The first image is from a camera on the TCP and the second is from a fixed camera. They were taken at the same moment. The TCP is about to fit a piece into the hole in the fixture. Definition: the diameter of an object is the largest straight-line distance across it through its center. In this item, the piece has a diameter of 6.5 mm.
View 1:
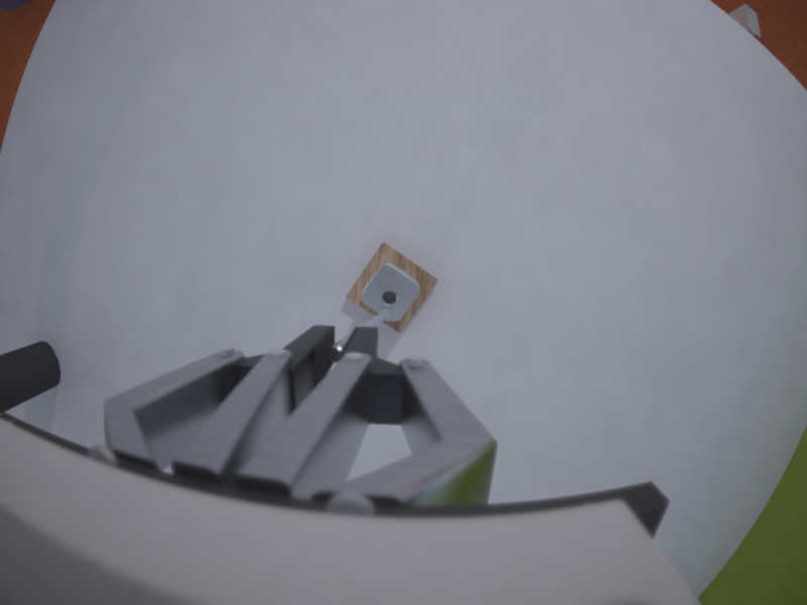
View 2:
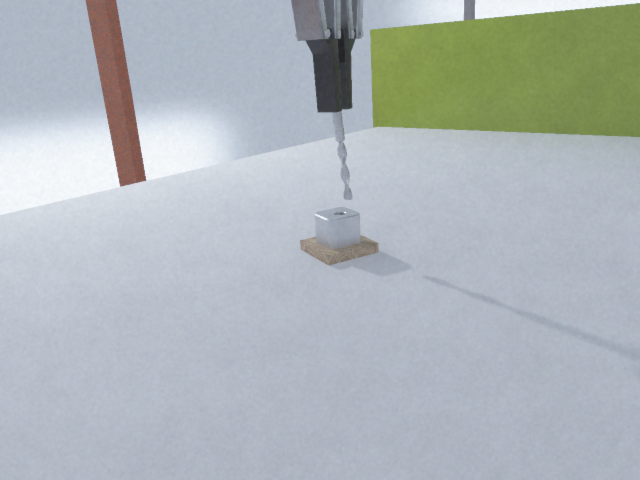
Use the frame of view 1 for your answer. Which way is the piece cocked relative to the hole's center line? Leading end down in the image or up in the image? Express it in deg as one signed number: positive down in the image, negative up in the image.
1
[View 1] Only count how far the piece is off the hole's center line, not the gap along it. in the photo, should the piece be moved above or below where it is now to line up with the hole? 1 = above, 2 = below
1
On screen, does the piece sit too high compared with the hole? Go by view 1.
No
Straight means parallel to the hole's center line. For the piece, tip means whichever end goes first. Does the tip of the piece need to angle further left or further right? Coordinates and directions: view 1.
Further left
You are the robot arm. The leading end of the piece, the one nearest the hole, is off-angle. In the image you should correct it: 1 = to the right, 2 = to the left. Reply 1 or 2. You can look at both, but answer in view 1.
2
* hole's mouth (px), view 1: (389, 297)
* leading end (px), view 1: (386, 314)
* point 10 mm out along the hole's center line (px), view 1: (388, 300)
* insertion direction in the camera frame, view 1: [0.01, -0.16, 0.99]
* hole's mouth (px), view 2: (339, 213)
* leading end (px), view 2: (348, 199)
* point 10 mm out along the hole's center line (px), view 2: (339, 200)
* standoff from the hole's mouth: 11.4 mm
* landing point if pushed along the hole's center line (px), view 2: (349, 214)
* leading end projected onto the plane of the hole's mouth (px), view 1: (387, 310)
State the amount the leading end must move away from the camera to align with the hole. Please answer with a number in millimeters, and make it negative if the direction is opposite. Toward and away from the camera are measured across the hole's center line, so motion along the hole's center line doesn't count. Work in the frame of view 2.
4.2
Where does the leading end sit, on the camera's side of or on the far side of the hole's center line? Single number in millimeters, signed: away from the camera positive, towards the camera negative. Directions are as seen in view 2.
-4.2
